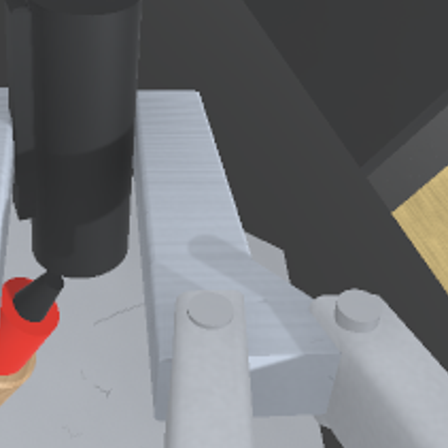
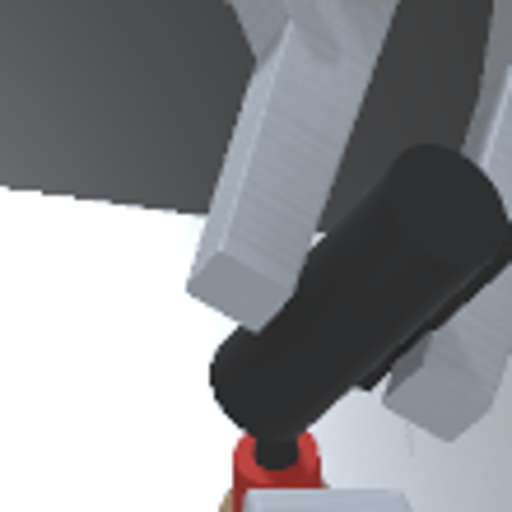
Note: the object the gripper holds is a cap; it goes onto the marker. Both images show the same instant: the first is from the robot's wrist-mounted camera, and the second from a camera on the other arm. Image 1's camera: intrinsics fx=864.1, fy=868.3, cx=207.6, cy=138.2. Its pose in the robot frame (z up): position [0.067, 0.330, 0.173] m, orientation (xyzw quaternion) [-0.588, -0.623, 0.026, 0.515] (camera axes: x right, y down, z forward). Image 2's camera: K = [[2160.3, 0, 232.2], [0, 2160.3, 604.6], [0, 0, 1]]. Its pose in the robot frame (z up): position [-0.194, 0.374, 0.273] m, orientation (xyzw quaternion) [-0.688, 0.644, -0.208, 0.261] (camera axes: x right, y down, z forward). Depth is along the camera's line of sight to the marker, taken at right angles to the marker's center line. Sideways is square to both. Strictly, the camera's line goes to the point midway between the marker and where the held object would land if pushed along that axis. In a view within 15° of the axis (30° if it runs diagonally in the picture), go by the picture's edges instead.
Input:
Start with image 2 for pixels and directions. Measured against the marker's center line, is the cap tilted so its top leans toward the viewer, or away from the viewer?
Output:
toward

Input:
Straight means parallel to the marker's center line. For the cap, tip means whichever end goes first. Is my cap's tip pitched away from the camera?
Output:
Yes.

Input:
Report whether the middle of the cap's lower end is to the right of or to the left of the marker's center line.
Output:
left

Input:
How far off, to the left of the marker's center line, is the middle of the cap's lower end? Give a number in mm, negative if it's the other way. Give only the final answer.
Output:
1.2

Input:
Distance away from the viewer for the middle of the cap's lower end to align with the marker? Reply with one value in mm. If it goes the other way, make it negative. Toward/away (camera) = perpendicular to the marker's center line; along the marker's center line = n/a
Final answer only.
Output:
1.9

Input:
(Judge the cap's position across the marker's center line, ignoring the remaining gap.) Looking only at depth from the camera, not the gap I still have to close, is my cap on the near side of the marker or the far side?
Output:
It's on the near side.

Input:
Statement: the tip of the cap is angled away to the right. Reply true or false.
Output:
false

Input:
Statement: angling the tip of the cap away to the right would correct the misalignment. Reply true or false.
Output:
true

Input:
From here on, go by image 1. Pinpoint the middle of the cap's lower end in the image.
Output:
[80, 246]

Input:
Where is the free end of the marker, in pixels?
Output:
[54, 280]

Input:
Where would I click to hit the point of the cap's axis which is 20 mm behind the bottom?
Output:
[81, 137]

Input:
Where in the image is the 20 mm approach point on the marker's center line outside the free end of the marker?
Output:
[128, 200]

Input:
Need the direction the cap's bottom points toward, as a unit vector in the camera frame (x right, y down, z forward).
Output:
[-0.09, 0.83, 0.56]

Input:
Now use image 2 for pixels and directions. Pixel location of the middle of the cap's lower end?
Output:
[262, 388]

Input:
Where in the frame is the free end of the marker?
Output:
[274, 412]

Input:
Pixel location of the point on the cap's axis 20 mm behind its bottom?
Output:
[344, 307]

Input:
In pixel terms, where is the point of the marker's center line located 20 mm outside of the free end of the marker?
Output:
[268, 291]

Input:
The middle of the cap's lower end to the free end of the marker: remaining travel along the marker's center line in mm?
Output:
6.3 mm

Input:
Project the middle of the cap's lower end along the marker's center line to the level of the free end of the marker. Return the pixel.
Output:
[264, 424]

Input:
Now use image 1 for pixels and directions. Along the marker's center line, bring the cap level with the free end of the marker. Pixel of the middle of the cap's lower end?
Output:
[58, 270]

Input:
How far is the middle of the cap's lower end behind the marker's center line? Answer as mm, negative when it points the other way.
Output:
2.2

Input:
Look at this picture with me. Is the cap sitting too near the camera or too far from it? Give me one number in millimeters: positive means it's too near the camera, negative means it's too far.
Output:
-2.2 mm
